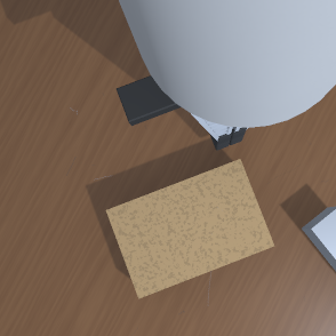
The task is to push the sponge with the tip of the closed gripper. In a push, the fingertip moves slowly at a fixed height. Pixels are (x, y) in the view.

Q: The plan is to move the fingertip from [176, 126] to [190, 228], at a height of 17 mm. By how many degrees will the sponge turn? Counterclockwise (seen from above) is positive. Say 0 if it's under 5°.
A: 0

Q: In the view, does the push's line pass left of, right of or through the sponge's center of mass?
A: Through it

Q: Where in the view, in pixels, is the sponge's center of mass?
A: [191, 227]
